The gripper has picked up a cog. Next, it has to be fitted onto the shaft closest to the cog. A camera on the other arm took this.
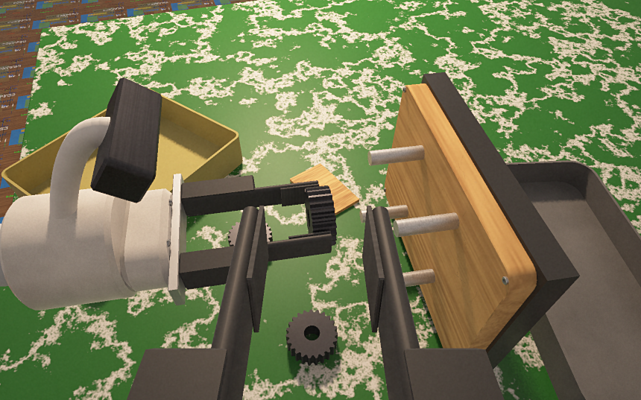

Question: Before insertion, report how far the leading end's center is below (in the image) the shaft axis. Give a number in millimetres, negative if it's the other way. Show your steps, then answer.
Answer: Leading end at (331, 215), shaft at (395, 228)
Gap along the axis ≈ 39.9 mm
Pushed straight on, it lands at (386, 208)
Its miss has a component of 21.5 px toward the top of the picture
Scale that way ≈ 1.44 px/mm
Offset = 21.5 / 1.44 = 14.9 mm
So: -14.9
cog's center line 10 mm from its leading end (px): (316, 217)
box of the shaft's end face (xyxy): [393, 220, 398, 237]
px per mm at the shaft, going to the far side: 0.4
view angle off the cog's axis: 82 degrees
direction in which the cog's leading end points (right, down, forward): [0.99, -0.12, 0.11]
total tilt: 1 degree
